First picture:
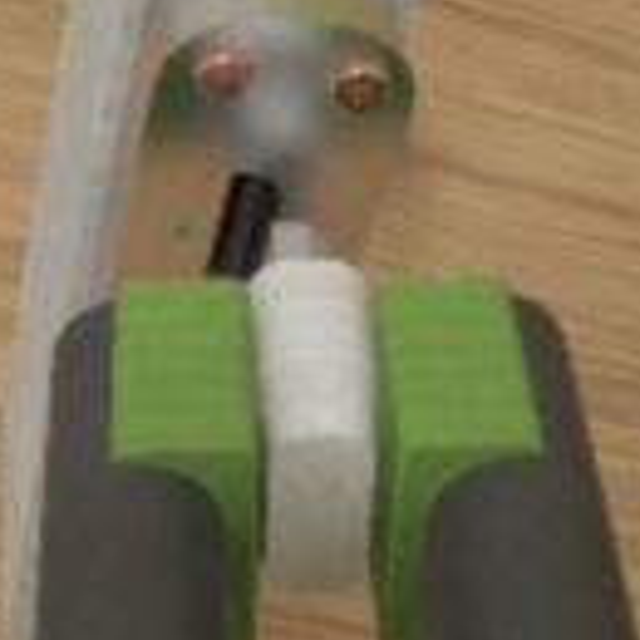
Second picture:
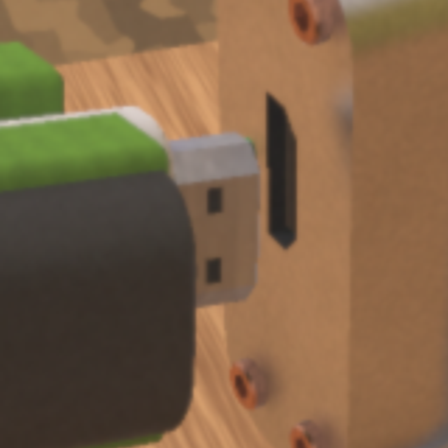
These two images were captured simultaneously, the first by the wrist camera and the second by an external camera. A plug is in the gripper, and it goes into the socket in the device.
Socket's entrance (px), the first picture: (243, 233)
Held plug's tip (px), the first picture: (298, 286)
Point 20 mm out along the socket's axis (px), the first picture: (263, 413)
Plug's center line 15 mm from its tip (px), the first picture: (308, 406)
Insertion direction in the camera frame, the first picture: [-0.07, -0.74, 0.67]
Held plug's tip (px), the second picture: (248, 220)
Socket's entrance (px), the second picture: (281, 177)
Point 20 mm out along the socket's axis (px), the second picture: (72, 244)
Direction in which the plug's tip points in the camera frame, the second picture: [0.87, -0.19, 0.46]
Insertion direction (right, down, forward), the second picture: [0.84, -0.34, 0.42]
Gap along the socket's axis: 5.8 mm
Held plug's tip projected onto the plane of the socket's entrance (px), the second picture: (307, 200)
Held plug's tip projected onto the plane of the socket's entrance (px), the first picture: (291, 237)
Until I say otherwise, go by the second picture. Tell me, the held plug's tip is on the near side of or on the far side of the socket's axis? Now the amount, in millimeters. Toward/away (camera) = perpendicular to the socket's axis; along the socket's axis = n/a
3.4 mm to the near side
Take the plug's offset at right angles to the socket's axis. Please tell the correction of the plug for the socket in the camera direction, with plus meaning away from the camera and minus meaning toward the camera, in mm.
+3.4 mm
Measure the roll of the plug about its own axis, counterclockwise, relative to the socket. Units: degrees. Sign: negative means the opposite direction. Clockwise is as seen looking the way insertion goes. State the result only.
10.6
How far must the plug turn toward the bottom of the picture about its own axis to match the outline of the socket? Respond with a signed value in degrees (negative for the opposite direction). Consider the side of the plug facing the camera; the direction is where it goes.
10.6
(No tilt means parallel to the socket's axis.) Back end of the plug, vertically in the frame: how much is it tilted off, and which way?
8.8°, up
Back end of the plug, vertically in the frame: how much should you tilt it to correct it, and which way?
8.8°, down
